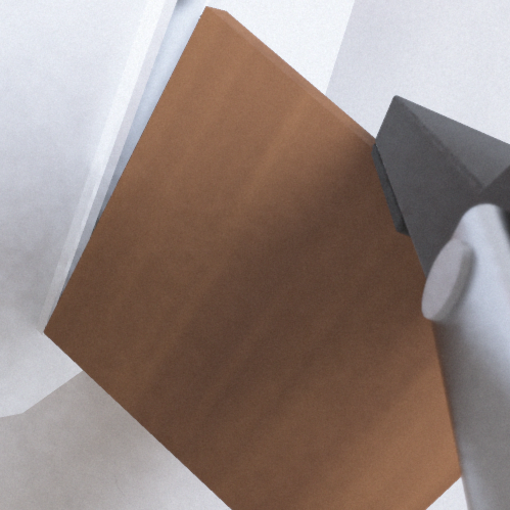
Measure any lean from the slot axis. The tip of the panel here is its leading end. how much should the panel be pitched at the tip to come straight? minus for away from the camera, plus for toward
-3°

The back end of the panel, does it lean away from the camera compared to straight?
Yes

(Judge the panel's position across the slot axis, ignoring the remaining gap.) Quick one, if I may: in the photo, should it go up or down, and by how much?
Up, 1.2 mm

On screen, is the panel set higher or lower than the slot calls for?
lower

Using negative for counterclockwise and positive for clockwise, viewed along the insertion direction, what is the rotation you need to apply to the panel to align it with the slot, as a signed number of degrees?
-7°
